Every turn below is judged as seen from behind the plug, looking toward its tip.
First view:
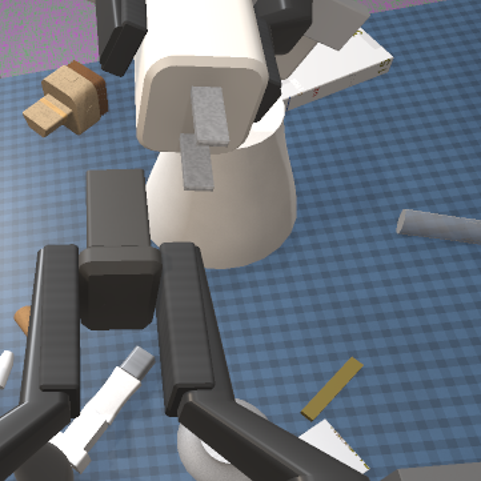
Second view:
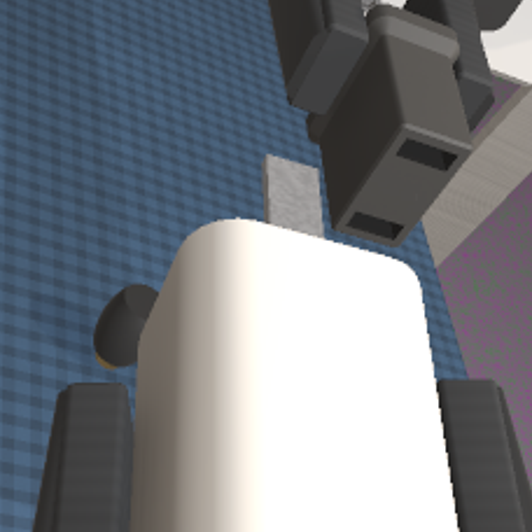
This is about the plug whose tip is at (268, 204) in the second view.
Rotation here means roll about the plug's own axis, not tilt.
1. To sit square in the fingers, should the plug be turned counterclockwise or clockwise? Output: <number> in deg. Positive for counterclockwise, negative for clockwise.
20

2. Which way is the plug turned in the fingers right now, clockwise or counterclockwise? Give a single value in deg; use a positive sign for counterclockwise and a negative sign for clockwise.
-20
